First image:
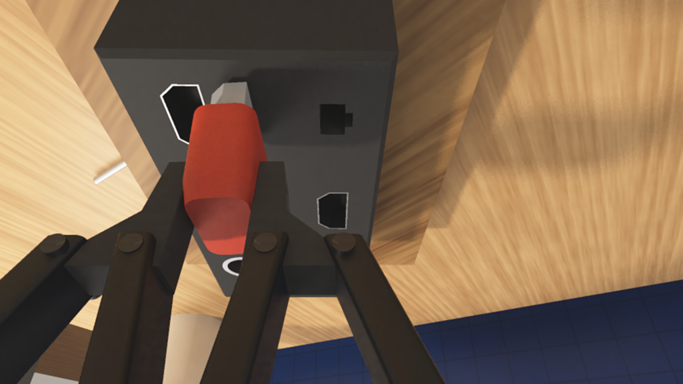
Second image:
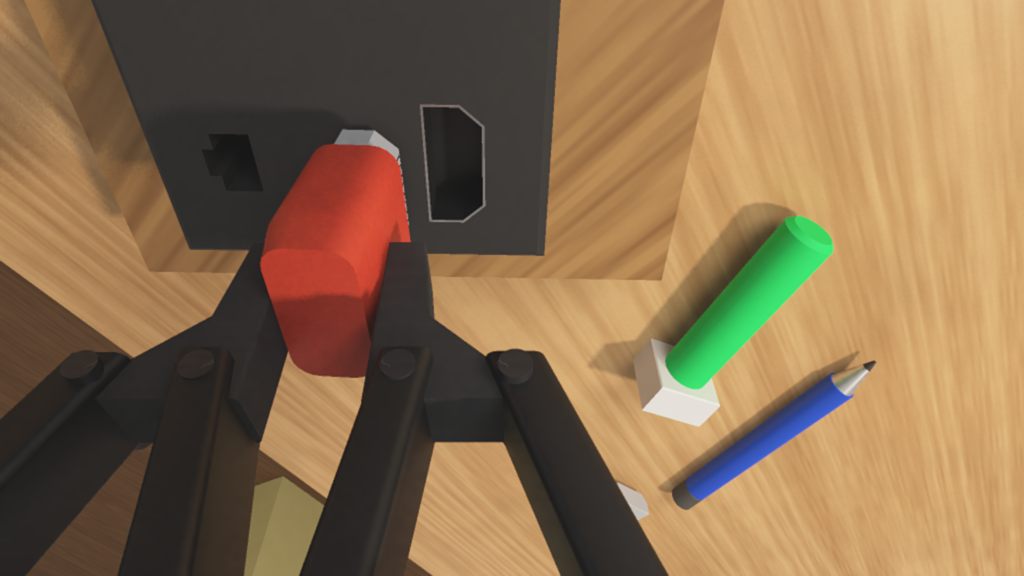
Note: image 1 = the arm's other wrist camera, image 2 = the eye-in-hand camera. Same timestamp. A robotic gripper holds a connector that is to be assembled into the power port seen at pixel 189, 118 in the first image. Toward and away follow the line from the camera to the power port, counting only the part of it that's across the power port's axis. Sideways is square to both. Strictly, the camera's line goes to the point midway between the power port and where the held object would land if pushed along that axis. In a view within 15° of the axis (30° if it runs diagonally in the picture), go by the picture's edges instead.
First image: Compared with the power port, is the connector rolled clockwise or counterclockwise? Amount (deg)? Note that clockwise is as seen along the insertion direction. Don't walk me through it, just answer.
1 degree counterclockwise
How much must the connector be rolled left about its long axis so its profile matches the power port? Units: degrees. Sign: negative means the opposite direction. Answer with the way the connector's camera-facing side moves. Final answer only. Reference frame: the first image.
-1
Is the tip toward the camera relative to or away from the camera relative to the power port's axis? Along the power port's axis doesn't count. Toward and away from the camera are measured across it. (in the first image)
Toward
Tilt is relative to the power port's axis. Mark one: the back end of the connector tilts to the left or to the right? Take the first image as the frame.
right
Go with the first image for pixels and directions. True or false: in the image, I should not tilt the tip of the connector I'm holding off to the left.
True
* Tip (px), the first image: [237, 115]
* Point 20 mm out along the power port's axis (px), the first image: [174, 173]
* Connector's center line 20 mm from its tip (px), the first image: [231, 171]
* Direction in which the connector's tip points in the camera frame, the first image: [-0.07, -0.82, 0.57]
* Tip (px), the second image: [378, 186]
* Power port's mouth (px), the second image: [454, 167]
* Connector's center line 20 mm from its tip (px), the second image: [351, 250]
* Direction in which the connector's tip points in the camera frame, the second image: [0.08, -0.65, 0.76]
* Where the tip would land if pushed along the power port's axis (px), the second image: [380, 181]
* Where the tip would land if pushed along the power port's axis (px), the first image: [237, 110]
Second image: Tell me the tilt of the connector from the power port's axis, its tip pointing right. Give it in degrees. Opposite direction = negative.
+4
